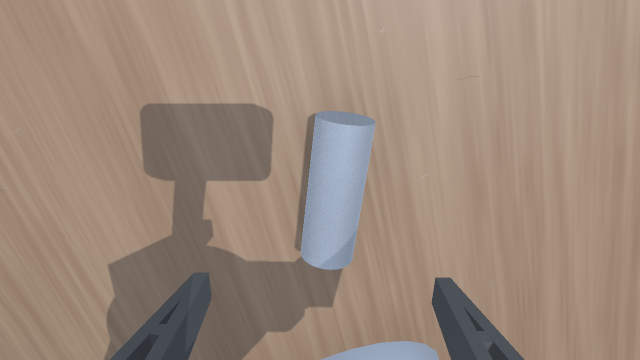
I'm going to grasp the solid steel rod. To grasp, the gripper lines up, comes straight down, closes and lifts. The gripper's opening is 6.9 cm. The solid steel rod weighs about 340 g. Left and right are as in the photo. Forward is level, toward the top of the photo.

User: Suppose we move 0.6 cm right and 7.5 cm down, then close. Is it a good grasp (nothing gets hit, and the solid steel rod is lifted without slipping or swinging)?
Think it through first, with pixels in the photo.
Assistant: Open fingertips: [264, 189] and [404, 192]
Their height above the table: 1.3 cm
Way in: clear.
The fingers overlap it by 1.4 cm from their tips.
Width at the pads: 2.7 cm
Once gripped, the pads press on it about 5° from head-on.
Weight: about 340 g
Center of mass: [335, 191], 0.0 cm horizontally from the middle of where it's gripped
The pads can hold that.
Answer: Yes.

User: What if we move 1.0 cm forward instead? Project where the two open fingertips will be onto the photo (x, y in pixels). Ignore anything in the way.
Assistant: [206, 257] and [437, 262]

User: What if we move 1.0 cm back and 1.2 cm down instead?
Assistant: [223, 285] and [420, 289]

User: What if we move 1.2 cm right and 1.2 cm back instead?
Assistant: [252, 316] and [467, 320]

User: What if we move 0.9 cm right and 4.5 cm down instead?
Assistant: [261, 218] and [425, 221]

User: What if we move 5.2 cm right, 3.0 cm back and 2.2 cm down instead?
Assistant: [367, 315] and [544, 319]

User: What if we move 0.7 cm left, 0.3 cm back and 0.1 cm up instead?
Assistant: [187, 295] and [409, 299]

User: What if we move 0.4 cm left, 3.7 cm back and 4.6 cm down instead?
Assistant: [240, 288] and [389, 291]

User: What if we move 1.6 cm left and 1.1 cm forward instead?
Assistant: [153, 253] and [384, 258]
